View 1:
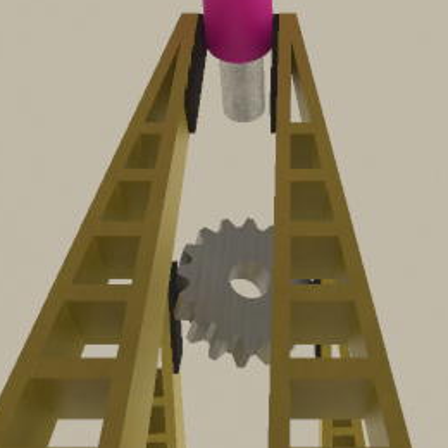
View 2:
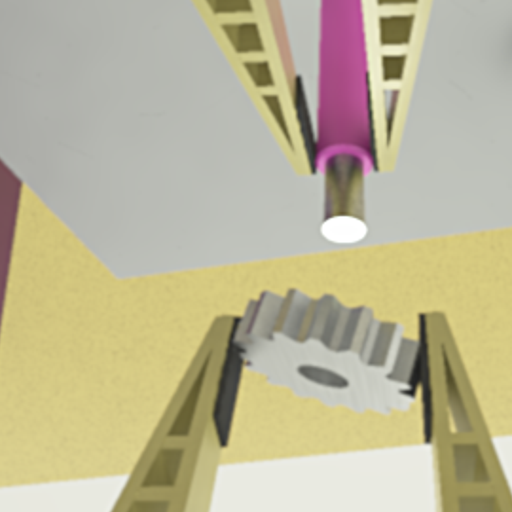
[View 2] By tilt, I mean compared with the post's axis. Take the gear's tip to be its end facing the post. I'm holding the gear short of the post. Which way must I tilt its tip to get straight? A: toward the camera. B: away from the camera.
B

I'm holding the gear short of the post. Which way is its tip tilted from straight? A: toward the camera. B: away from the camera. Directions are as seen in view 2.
A

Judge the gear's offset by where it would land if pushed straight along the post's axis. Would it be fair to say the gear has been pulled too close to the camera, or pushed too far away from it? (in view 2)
pulled

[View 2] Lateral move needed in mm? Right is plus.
1 mm

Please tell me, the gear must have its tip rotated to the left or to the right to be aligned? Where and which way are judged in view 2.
To the left.

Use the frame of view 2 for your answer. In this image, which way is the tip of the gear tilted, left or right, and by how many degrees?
Right, 16 degrees

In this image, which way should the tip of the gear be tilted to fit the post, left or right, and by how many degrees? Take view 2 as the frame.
Left, 16 degrees
